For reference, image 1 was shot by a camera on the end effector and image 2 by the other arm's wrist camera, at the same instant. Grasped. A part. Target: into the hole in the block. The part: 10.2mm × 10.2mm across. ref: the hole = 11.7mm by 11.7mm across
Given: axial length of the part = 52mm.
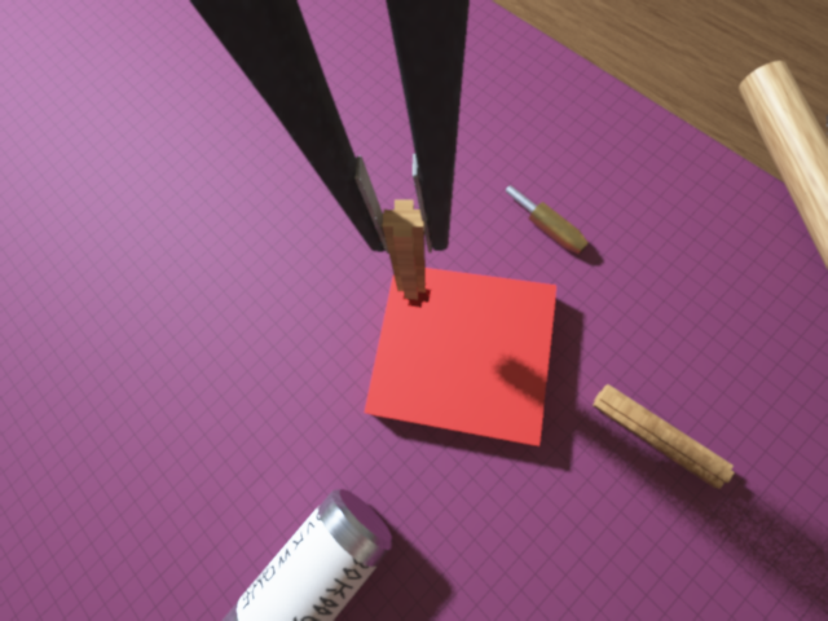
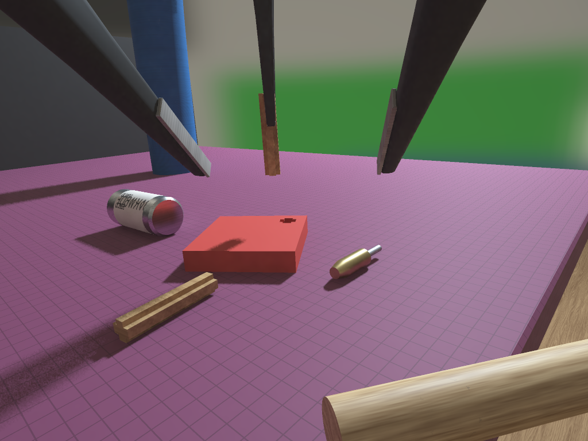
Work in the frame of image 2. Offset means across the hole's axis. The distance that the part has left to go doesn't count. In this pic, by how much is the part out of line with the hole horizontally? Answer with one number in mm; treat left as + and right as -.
+8.3 mm
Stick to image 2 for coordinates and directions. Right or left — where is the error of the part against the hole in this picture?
Left
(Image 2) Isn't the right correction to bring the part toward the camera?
No
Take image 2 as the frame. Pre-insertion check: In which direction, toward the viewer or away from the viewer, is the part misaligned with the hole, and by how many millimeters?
Toward the viewer, 1.7 mm
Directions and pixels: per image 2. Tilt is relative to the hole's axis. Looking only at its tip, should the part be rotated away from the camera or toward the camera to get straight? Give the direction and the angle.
Toward the camera, 4°
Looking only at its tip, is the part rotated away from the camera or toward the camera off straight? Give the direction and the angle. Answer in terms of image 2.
Away from the camera, 4°
